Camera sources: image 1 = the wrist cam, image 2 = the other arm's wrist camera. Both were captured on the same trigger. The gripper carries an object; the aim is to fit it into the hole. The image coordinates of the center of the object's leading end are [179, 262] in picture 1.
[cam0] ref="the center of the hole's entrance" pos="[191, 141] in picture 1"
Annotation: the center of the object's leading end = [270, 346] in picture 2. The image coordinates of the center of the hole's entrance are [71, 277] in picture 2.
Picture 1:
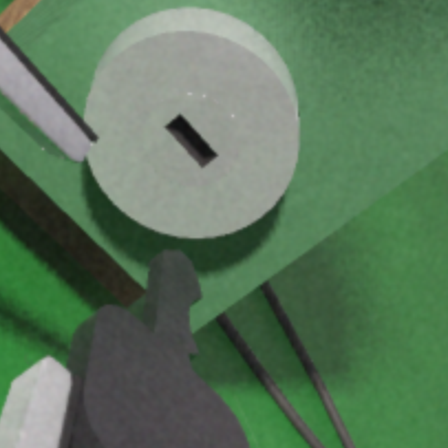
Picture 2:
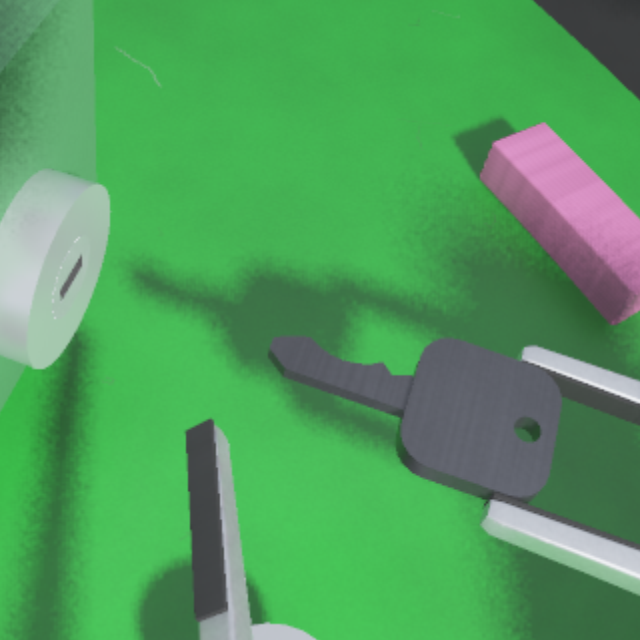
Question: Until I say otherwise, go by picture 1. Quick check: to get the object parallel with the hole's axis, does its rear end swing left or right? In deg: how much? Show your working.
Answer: Tip at [179, 262]
30 mm back along its center line: [163, 430]
If it were straight, that would be at [160, 432]
The difference has a component of 2.5 px right
At about 10.96 px/mm, that's 2.5 / 10.96 = 0.2 mm
Its rear end leans asin(0.2 / 30) = 0° that way
So: 0°

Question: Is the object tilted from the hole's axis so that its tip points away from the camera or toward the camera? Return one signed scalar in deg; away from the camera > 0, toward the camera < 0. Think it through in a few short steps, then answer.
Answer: Tip at [179, 262]
30 mm back along its center line: [163, 430]
If it were straight, that would be at [160, 432]
The difference has a component of 1.7 px toward the camera
At about 8.5 px/mm, that's 1.7 / 8.5 = 0.2 mm
Its rear end leans asin(0.2 / 30) = 0° that way
So: 0
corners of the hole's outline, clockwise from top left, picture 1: [164, 126], [180, 112], [218, 155], [202, 168]
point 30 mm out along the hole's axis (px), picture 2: [269, 347]
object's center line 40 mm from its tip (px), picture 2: [542, 441]
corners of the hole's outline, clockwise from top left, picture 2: [81, 253], [82, 265], [60, 302], [59, 290]
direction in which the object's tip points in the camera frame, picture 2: [-0.92, -0.32, 0.23]
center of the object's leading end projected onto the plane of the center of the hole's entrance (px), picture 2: [71, 276]
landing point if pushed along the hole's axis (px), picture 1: [192, 140]
